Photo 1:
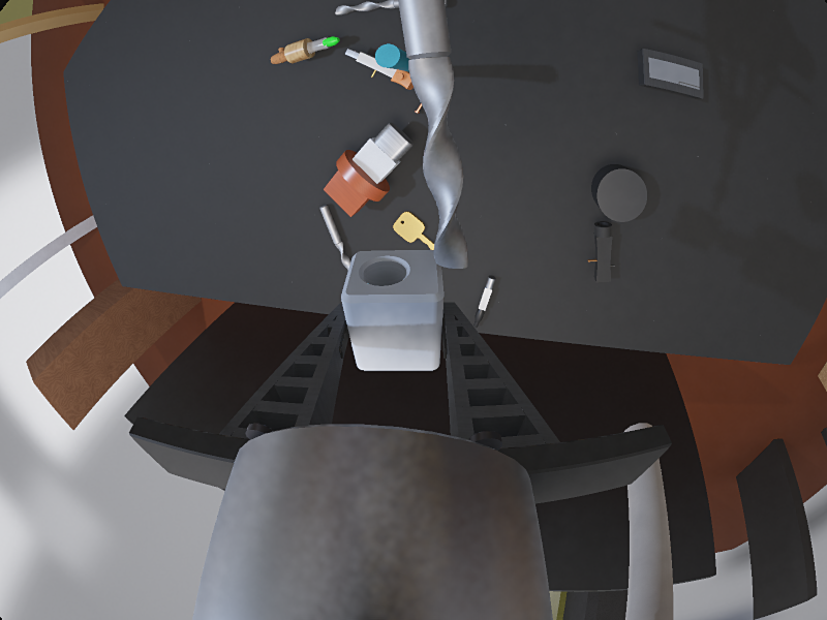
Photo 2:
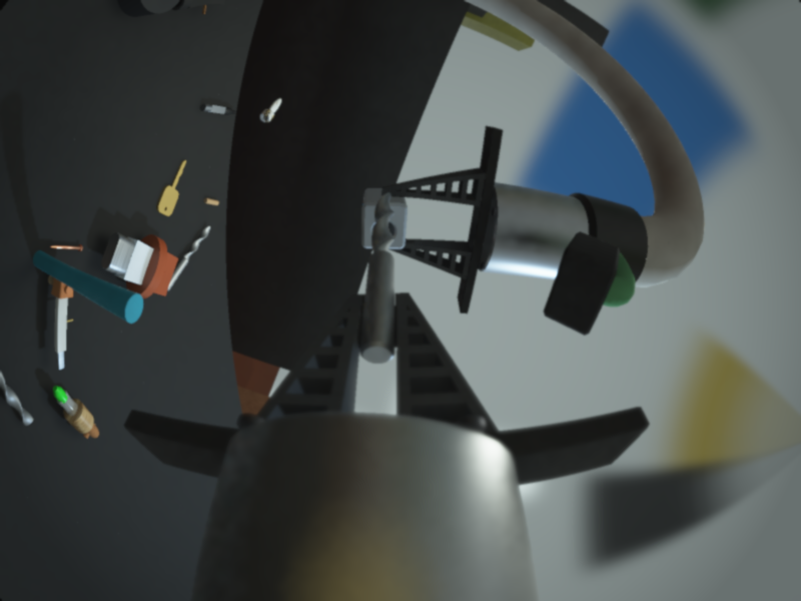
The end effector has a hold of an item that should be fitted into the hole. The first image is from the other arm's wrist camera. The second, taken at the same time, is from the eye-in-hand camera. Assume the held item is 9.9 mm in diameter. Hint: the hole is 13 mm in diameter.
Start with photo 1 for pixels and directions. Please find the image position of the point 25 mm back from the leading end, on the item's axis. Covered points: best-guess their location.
(444, 181)

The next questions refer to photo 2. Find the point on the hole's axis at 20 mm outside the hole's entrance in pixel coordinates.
(384, 247)

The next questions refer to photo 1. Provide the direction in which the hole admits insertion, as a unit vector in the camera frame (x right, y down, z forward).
[0.01, 0.73, 0.69]

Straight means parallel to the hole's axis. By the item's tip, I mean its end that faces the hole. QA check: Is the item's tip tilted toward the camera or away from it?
The tip is tilted 2° toward the camera.

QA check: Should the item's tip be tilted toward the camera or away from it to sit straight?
The tip should be tilted 2° away from the camera.

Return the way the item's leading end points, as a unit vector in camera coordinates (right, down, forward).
[0.13, 0.75, 0.65]

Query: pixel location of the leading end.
(451, 263)

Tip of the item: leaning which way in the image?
Right

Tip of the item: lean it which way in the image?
Left

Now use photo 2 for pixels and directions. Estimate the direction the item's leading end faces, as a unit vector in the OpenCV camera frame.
[-0.02, -0.69, 0.73]

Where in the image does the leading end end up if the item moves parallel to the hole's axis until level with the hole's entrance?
(385, 198)

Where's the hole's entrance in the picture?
(383, 231)

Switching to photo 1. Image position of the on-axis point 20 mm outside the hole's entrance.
(378, 208)

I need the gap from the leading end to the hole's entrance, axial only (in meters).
0.002

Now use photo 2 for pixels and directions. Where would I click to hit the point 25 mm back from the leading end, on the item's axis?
(383, 221)

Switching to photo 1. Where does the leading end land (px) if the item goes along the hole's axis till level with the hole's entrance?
(451, 269)

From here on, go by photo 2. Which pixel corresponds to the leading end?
(385, 199)

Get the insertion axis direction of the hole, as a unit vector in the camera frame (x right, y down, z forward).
[-0.07, -0.60, 0.80]

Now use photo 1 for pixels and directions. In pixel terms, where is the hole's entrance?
(384, 270)

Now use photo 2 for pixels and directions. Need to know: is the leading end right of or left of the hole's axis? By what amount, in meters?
0.002 m right

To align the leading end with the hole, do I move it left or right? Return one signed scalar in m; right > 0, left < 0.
-0.002

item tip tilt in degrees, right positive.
3

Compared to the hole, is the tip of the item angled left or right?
Right.

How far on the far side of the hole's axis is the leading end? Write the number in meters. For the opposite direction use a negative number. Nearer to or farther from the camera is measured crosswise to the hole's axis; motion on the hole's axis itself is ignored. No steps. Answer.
-0.020

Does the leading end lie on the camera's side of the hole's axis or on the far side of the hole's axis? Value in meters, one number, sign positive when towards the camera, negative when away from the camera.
0.020
